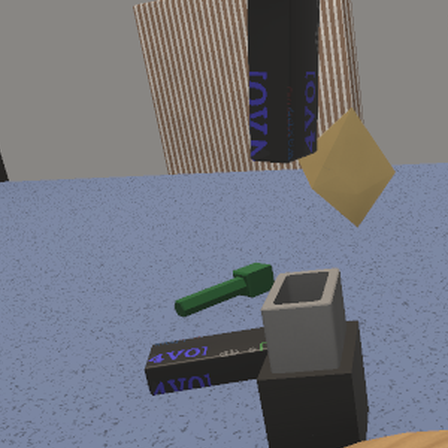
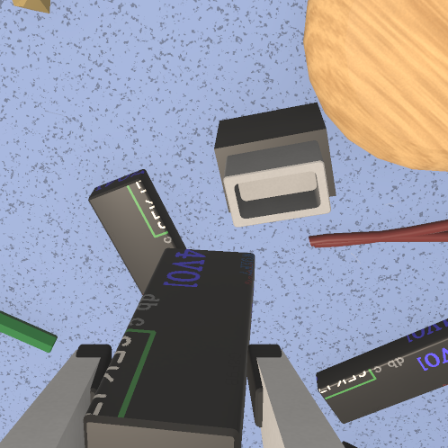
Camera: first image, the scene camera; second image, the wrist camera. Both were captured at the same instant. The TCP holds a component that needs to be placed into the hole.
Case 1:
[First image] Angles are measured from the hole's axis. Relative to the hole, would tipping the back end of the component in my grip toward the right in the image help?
No
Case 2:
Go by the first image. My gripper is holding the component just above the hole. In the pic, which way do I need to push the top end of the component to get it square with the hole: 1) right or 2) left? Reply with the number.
2
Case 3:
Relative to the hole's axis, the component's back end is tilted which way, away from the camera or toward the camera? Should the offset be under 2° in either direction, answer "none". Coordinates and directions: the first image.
none
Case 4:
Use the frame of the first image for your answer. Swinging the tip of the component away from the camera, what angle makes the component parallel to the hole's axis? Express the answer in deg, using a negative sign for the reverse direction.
-1
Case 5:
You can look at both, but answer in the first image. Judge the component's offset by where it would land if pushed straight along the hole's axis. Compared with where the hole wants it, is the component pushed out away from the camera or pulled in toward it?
Pushed out
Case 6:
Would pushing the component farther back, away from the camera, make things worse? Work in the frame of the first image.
Yes
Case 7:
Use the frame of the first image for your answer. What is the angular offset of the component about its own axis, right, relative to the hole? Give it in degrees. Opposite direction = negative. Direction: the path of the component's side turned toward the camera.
-12
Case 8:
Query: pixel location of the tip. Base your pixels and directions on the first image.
(285, 156)
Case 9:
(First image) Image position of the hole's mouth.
(302, 287)
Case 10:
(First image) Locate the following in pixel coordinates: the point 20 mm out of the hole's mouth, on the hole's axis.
(292, 220)
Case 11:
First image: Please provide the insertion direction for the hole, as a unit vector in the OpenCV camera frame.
[0.13, 0.91, 0.40]
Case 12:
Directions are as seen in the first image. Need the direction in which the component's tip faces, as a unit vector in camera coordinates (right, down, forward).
[-0.02, 0.91, 0.41]
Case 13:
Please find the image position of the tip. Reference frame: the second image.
(209, 268)
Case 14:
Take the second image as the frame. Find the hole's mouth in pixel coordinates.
(277, 195)
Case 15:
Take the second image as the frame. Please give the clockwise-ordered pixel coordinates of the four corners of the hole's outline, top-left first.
(233, 184), (315, 170), (321, 206), (241, 219)
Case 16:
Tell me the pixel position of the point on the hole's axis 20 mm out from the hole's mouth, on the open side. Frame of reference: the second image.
(279, 223)
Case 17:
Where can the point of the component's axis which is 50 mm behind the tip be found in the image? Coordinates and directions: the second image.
(182, 369)
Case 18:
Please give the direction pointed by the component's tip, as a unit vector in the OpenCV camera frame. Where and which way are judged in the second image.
[0.14, -0.27, 0.95]
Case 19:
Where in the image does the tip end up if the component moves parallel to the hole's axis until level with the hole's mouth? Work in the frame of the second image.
(216, 213)
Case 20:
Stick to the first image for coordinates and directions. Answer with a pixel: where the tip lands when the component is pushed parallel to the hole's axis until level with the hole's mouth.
(301, 266)
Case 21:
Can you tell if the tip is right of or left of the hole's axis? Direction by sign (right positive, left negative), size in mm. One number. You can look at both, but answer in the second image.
-21
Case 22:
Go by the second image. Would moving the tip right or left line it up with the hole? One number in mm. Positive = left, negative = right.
-21
